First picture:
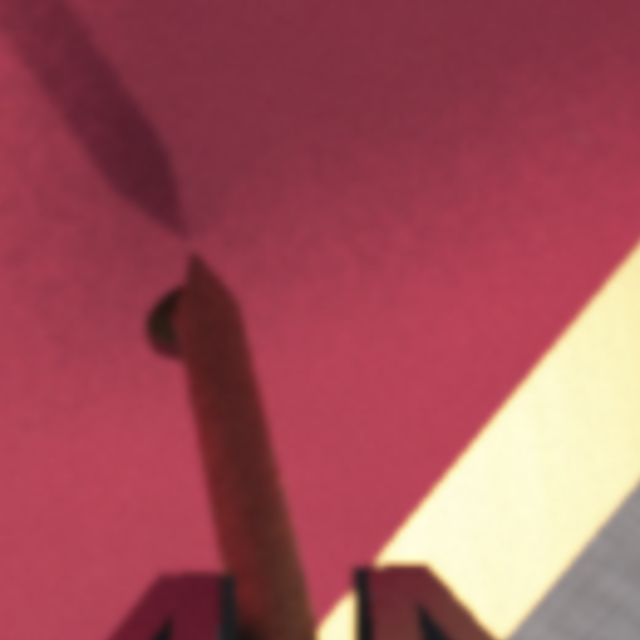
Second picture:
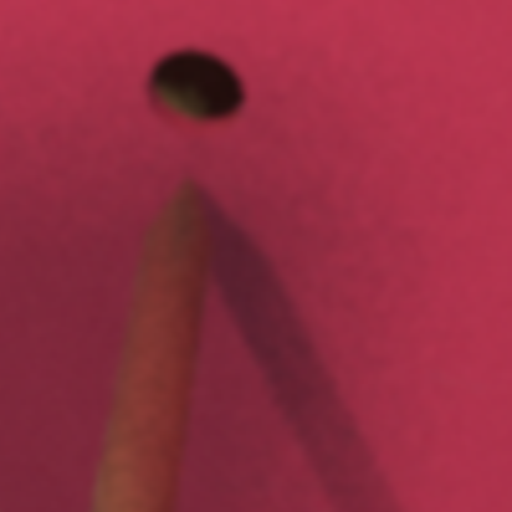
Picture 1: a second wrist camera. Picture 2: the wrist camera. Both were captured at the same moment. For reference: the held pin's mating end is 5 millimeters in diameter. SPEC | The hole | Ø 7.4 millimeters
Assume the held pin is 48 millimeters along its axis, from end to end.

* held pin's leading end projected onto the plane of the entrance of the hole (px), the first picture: [191, 247]
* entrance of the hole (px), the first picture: [191, 321]
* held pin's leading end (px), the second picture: [188, 181]
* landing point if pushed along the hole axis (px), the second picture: [191, 172]
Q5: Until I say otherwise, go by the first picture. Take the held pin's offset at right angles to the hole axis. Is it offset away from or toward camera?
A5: Toward
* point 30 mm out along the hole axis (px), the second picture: [94, 367]
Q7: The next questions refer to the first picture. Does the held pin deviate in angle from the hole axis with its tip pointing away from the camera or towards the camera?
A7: away
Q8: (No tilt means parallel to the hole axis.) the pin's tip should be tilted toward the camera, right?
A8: yes
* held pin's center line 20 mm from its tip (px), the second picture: [157, 367]
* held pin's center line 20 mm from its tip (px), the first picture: [233, 433]
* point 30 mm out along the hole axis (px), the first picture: [297, 605]
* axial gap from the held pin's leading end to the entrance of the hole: 1.1 mm
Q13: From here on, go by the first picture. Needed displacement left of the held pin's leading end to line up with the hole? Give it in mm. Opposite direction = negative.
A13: +2.0
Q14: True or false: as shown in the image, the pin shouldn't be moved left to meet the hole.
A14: False
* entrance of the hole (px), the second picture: [195, 93]
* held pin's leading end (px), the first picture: [195, 255]
